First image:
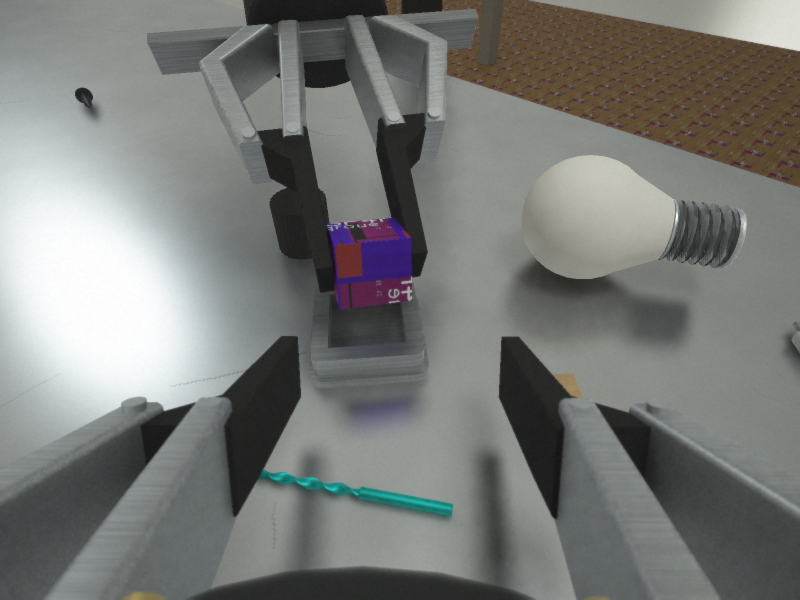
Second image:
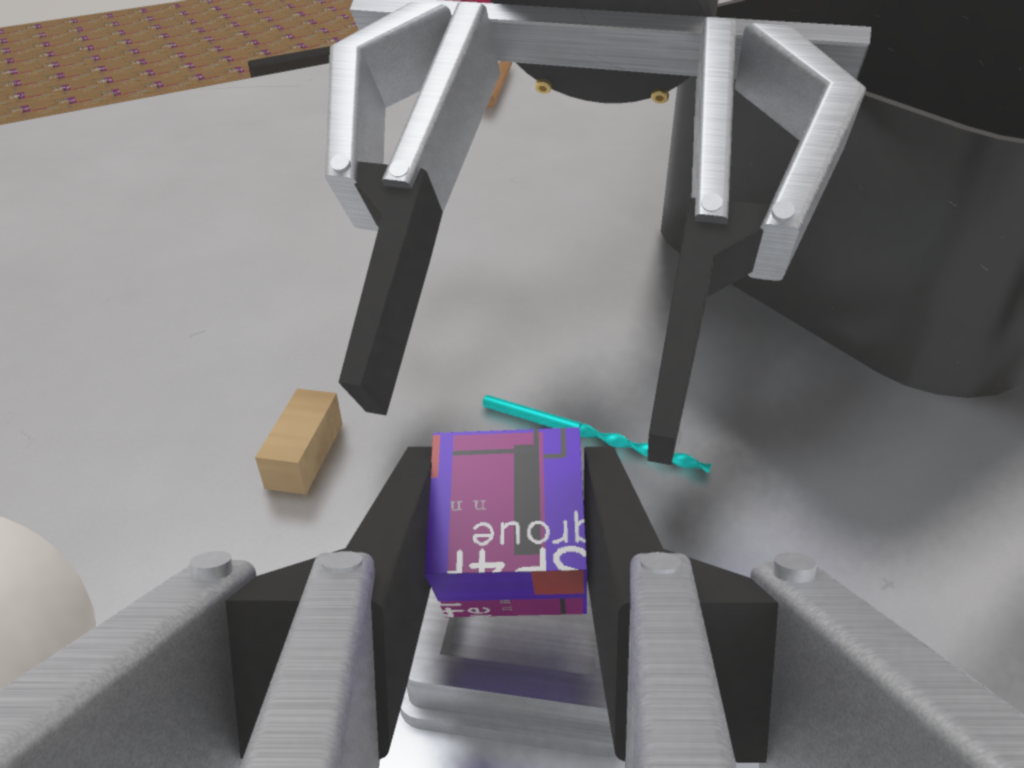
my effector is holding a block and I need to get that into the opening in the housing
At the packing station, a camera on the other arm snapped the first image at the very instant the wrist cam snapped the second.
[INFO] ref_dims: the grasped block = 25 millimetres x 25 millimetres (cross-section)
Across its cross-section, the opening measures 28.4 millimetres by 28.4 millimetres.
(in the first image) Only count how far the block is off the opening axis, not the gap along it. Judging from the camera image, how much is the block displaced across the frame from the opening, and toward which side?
2.2 mm toward the right
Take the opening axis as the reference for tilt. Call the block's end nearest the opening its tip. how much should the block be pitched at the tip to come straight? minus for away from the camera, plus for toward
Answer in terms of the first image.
-18°
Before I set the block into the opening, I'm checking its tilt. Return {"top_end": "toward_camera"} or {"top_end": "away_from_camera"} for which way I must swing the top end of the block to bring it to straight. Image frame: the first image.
{"top_end": "toward_camera"}
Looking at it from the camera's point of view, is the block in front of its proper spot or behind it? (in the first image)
front
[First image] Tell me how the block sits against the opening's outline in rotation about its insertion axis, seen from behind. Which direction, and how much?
Counterclockwise, 8 degrees
